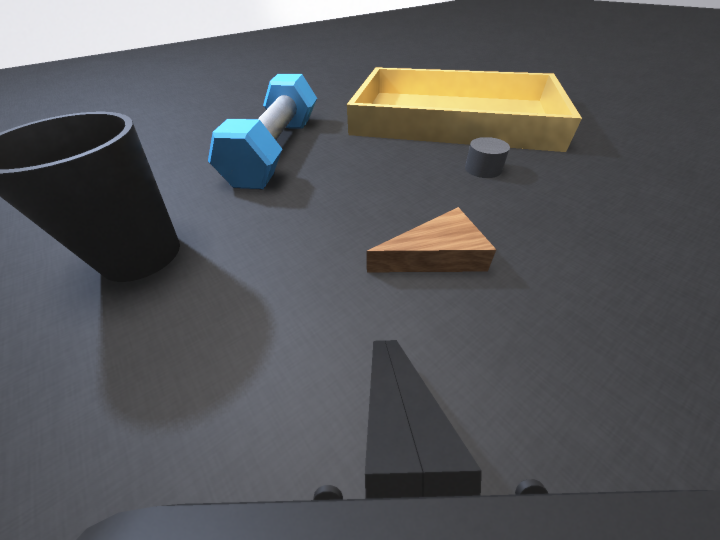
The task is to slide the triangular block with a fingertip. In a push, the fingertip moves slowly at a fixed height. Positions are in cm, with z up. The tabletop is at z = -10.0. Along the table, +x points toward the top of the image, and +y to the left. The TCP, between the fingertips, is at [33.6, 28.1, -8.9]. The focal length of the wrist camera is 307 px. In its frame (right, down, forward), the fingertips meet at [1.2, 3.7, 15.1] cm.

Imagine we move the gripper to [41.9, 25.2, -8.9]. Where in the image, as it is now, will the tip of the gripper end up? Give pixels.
[421, 234]

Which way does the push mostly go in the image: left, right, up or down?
up

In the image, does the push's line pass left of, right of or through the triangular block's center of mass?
Left of it

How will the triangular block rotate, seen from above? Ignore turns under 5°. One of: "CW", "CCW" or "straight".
CW
